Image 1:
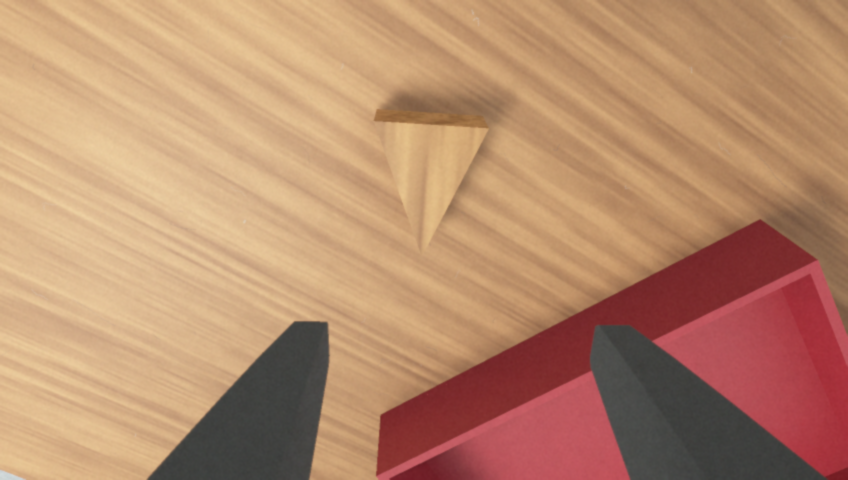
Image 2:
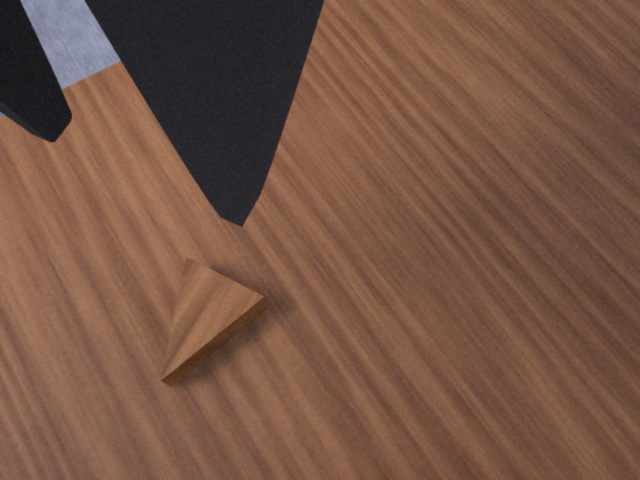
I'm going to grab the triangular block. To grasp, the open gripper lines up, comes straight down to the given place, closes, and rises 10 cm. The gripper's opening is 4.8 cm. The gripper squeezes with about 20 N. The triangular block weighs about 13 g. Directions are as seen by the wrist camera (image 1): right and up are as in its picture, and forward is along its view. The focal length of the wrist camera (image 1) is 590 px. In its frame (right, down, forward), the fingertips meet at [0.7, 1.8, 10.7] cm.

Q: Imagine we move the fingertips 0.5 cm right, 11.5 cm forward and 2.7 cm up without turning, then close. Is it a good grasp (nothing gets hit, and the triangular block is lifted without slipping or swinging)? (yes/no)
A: no
